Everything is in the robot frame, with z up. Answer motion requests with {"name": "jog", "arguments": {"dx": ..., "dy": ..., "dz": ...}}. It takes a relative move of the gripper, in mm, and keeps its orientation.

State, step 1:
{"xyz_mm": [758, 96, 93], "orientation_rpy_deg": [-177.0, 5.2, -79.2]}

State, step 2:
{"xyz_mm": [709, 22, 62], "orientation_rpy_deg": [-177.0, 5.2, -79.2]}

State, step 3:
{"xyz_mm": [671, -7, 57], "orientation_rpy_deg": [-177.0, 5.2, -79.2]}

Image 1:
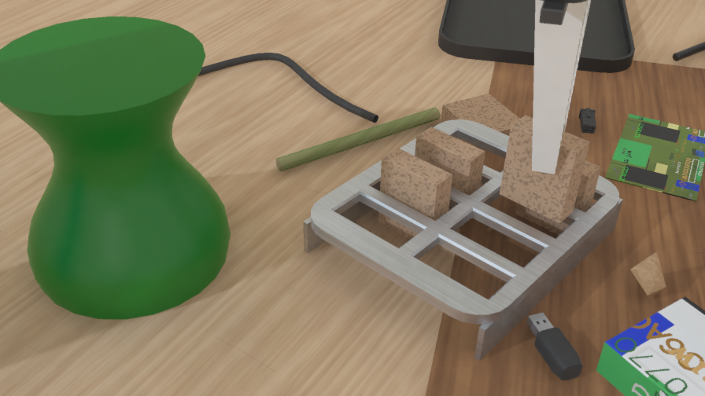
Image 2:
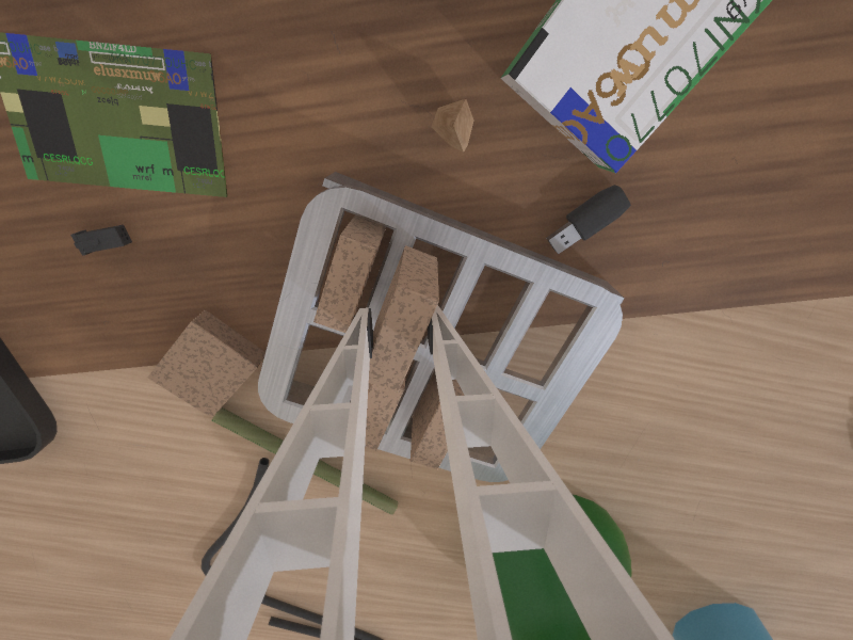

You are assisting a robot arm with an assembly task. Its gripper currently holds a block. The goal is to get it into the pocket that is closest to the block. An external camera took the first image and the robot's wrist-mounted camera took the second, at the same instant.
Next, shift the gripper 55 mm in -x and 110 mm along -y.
{"name": "jog", "arguments": {"dx": -55, "dy": -110, "dz": 0}}

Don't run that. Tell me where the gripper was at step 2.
[709, 22, 62]
